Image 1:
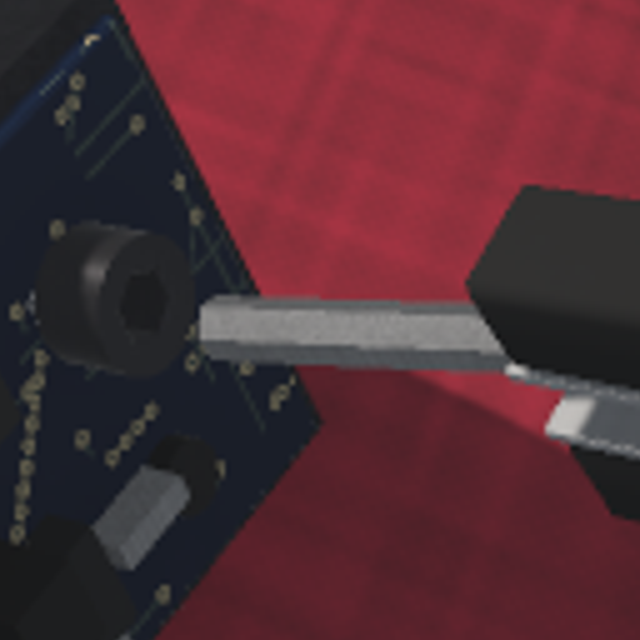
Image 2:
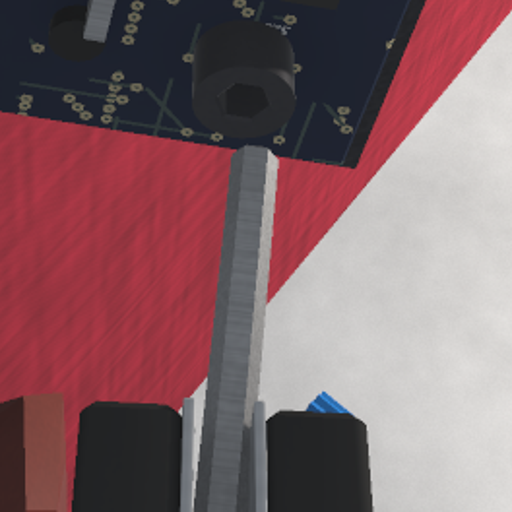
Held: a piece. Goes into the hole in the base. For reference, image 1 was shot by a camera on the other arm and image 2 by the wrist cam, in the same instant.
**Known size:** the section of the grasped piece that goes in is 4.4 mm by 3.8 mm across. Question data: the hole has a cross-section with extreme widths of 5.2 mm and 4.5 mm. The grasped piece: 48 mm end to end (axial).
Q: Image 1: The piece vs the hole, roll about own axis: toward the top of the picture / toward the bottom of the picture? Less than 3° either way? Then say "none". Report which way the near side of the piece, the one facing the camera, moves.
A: Down

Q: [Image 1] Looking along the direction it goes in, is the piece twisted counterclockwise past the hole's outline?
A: Yes.

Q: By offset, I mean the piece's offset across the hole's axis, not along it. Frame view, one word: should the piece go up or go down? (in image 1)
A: up

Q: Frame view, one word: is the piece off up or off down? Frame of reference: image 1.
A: down

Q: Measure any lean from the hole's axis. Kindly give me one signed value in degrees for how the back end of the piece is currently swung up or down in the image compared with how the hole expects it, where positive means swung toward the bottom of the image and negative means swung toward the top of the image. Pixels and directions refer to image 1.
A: -8°

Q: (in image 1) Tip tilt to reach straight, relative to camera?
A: 11° away from the camera.

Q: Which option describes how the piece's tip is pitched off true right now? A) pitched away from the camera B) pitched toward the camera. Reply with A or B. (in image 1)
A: B

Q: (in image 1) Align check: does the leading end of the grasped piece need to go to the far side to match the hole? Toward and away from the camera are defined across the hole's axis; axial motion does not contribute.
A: Yes

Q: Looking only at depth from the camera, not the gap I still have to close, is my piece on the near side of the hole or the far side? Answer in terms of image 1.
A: It's on the near side.
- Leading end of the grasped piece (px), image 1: [210, 327]
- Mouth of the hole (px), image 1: [147, 305]
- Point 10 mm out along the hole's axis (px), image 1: [254, 327]
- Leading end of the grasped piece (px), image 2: [255, 154]
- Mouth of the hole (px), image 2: [243, 103]
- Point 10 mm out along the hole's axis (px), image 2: [244, 185]
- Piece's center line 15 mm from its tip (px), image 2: [240, 312]
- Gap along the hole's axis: 7 mm
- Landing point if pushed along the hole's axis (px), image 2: [254, 94]
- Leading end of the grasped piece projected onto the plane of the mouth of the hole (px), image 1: [131, 311]
